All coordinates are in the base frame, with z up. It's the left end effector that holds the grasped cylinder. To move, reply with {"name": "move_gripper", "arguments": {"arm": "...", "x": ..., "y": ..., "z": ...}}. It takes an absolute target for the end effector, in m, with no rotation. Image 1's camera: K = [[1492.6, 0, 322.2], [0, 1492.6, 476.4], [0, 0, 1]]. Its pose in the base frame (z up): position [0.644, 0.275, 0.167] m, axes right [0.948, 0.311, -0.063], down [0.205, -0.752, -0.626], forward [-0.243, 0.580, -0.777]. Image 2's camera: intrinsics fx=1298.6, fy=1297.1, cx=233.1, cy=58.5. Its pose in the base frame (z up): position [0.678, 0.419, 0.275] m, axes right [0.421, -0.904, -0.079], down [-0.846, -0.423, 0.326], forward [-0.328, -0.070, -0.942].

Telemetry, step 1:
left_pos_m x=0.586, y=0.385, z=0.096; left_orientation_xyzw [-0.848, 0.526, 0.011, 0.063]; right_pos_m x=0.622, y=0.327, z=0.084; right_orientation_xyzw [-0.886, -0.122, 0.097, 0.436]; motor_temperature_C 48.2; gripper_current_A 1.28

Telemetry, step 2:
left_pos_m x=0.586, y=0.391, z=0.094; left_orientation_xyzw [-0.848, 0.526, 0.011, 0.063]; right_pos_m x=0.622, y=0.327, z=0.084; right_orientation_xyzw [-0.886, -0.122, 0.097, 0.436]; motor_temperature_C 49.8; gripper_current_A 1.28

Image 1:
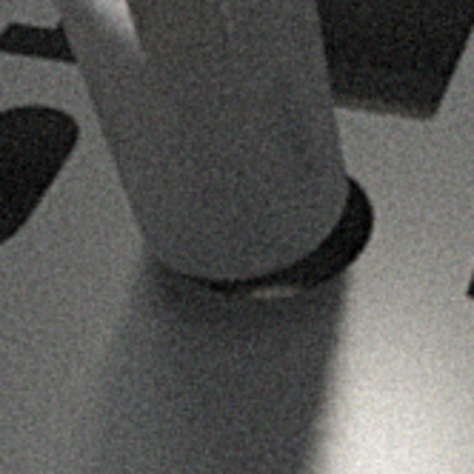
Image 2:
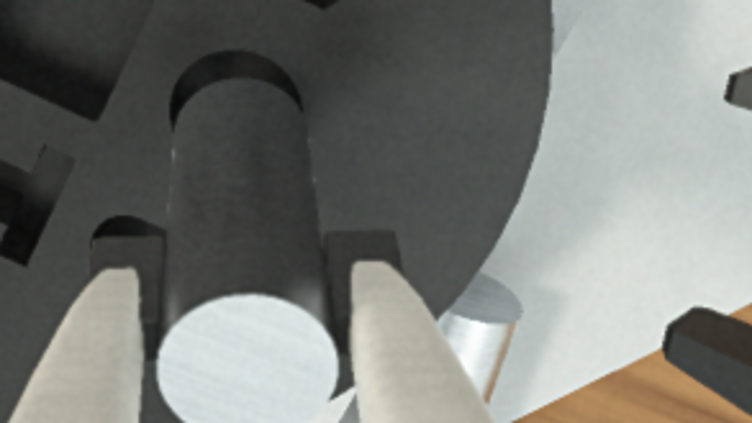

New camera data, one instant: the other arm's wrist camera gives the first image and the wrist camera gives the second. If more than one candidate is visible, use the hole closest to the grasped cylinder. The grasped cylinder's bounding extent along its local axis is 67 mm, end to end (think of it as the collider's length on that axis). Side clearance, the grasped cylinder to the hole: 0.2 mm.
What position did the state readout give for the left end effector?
x=0.586, y=0.391, z=0.094
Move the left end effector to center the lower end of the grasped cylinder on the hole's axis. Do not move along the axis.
{"name": "move_gripper", "arguments": {"arm": "left", "x": 0.588, "y": 0.393, "z": 0.094}}
